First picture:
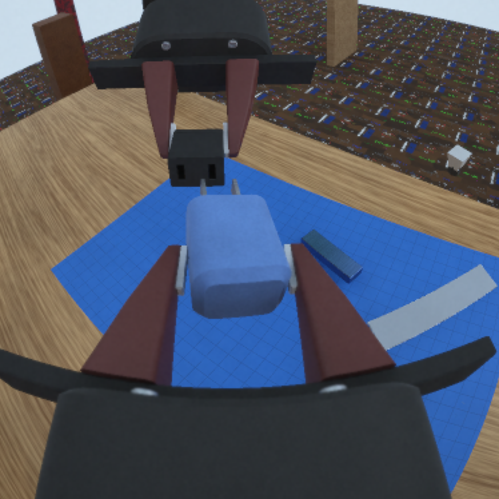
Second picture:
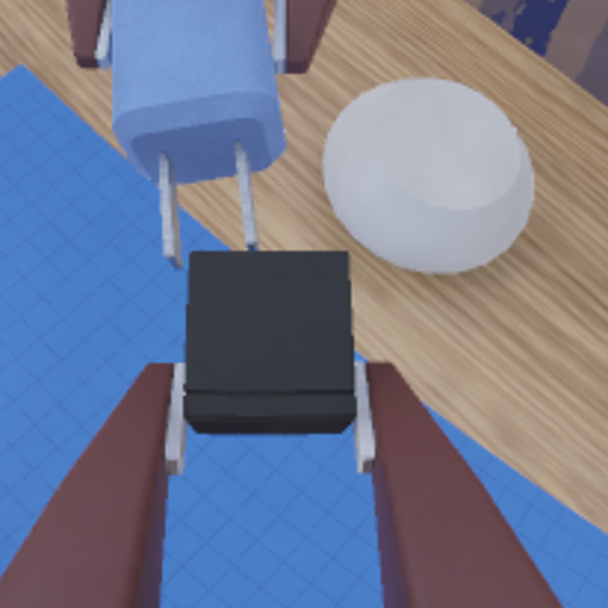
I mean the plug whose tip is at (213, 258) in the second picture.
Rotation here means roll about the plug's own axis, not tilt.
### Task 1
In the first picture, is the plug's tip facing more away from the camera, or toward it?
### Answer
away
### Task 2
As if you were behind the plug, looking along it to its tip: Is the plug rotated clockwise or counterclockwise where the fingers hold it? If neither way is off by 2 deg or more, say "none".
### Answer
clockwise
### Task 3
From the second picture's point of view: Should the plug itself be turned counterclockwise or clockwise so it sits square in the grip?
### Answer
clockwise
